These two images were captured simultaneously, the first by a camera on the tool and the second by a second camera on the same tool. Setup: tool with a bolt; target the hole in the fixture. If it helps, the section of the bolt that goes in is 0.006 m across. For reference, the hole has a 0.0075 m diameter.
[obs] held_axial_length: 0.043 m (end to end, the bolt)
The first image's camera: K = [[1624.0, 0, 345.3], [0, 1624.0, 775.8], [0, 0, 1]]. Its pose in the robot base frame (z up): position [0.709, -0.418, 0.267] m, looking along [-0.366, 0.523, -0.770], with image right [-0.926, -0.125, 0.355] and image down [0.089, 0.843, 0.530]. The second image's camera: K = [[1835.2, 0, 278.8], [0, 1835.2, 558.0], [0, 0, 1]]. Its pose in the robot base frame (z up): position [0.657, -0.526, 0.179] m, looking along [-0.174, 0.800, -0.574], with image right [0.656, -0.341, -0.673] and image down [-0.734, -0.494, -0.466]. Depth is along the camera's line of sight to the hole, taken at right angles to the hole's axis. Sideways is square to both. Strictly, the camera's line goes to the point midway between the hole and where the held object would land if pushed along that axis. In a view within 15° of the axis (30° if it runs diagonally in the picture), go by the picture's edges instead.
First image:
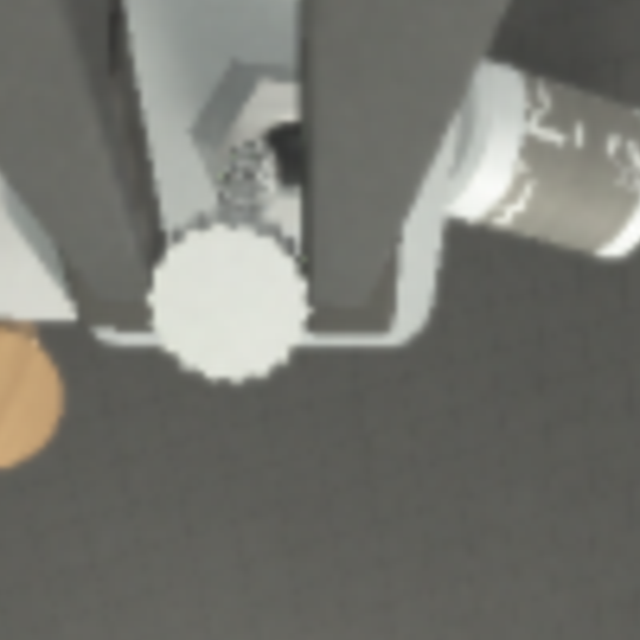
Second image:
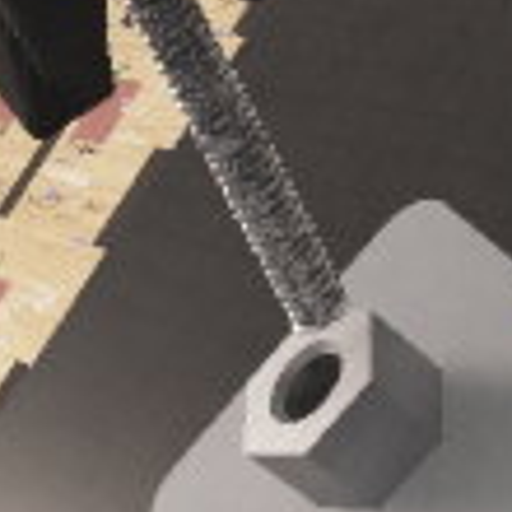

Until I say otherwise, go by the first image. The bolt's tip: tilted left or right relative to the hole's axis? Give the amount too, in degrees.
Right, 21°
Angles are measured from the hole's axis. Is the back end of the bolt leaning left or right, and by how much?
Left, 21°
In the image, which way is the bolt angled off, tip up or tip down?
Tip up
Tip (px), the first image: (251, 168)
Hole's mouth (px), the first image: (292, 157)
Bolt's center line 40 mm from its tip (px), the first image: (230, 295)
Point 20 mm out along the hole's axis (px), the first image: (355, 202)
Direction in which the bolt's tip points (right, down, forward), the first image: [0.00, -0.59, 0.81]
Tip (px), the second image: (322, 315)
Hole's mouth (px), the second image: (306, 381)
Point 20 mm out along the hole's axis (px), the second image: (154, 262)
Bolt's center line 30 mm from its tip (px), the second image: (175, 29)
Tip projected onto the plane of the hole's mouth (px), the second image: (343, 332)
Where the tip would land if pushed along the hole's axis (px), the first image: (243, 162)
